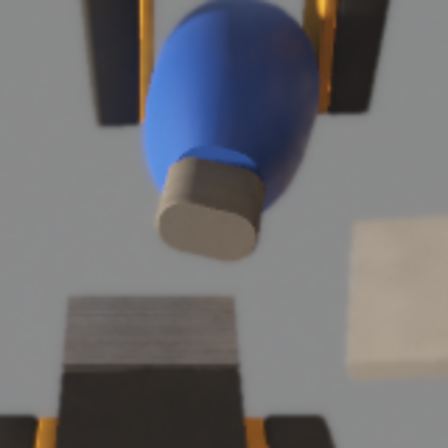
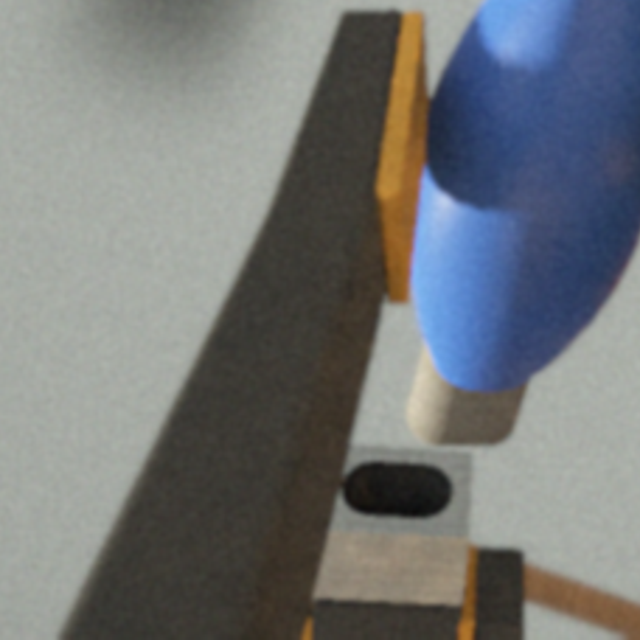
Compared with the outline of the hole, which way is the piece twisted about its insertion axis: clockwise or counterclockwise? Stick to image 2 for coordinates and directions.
It's twisted counterclockwise.
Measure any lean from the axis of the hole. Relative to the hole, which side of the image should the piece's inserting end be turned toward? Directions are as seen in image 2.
Right
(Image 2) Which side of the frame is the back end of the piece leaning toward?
Right
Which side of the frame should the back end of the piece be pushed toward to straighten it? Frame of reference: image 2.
Left
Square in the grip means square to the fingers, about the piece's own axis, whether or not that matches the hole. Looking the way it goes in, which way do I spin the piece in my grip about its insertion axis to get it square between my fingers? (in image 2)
Clockwise
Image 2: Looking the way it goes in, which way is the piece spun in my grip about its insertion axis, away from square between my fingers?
Counterclockwise
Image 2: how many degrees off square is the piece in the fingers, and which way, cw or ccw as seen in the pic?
11° ccw
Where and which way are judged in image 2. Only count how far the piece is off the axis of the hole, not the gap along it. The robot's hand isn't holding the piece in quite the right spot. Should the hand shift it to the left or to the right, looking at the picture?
It should shift it to the left.
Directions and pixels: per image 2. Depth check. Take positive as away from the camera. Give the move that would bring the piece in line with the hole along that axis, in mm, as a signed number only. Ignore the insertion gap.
+3.4
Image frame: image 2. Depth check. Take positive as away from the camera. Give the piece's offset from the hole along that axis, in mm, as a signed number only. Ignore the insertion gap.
-3.4
